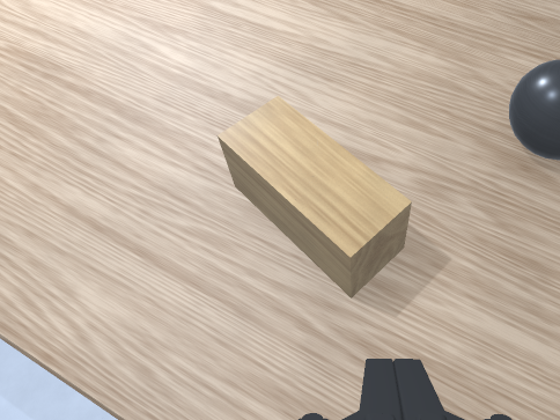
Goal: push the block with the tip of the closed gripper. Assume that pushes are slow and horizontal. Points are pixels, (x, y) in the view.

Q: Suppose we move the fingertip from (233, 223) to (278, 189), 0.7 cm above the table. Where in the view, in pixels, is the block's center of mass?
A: (313, 193)

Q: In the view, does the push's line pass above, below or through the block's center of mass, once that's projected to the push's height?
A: Above it

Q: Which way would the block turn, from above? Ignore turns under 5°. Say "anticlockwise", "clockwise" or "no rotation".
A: clockwise
